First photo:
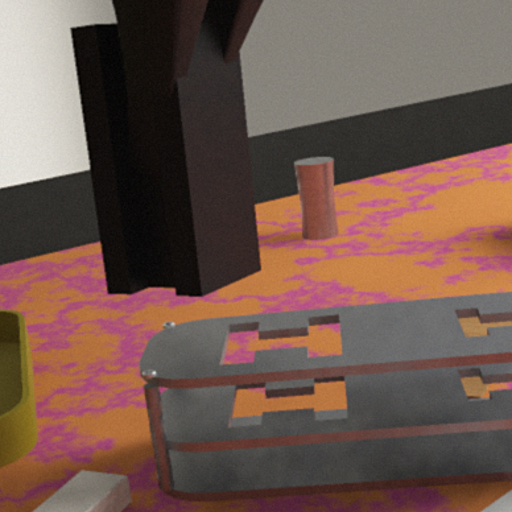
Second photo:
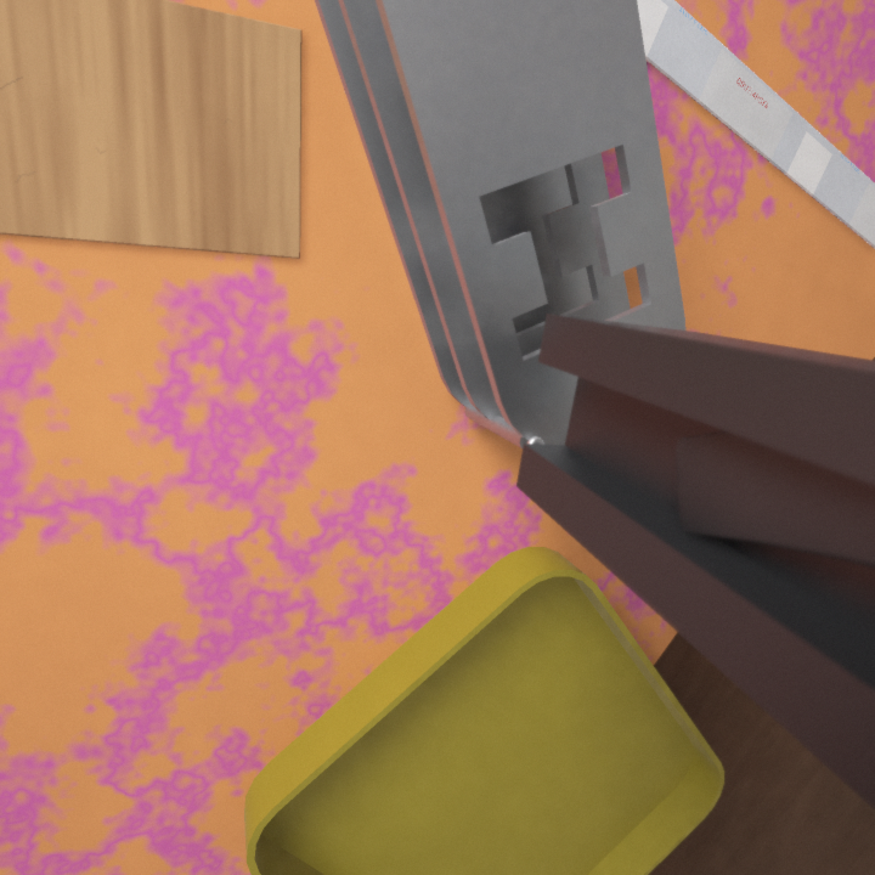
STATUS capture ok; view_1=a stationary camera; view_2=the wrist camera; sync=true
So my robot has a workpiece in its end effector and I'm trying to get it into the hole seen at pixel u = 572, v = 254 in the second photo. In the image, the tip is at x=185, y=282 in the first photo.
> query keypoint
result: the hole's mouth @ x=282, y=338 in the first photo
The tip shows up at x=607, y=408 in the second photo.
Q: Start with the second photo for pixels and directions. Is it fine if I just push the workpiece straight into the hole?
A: Not yet. Tilt the workpiece's rear end 4° away from the camera, pivoting on its tip. Roll it 27° counterclockwise, as seen from its rear end. Shift the workpiece 0.0335 m up in the image and 0.0043 m towards the camera. Then slide it straight in.
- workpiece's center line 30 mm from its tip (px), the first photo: x=175, y=194
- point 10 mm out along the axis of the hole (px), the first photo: x=279, y=310
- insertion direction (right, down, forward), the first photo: [0.12, 0.93, 0.33]
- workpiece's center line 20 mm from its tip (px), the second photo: x=664, y=433
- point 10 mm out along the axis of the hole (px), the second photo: x=597, y=253
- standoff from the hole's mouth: 0.0193 m
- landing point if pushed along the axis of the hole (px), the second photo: x=560, y=392
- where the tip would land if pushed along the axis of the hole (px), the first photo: x=193, y=334
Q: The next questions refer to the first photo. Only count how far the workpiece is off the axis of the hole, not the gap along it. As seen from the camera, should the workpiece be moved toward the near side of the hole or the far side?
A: near
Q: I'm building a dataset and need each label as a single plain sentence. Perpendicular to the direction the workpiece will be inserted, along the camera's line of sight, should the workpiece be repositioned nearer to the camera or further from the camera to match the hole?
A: It should be repositioned nearer to the camera.
